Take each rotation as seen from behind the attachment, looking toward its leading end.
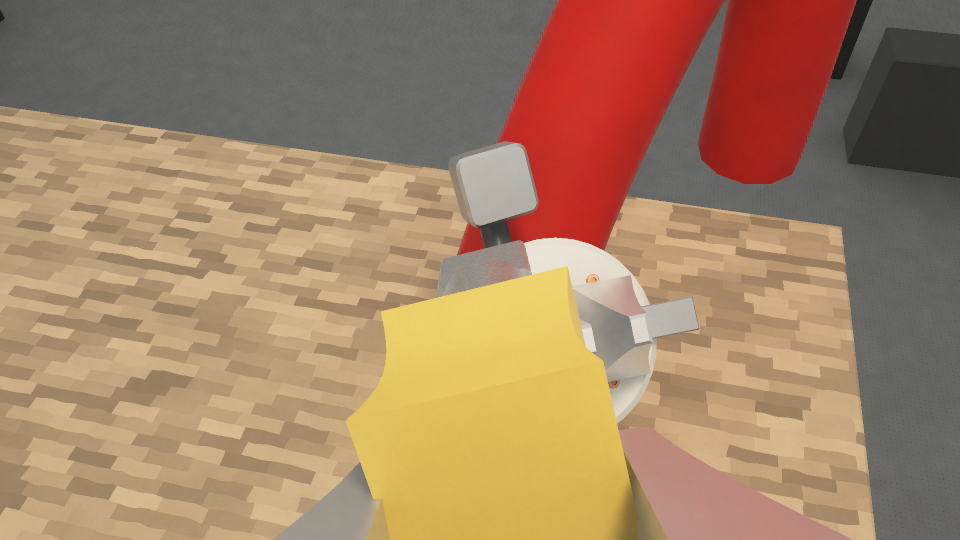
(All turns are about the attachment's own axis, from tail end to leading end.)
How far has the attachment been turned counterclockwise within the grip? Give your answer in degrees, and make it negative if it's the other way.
7
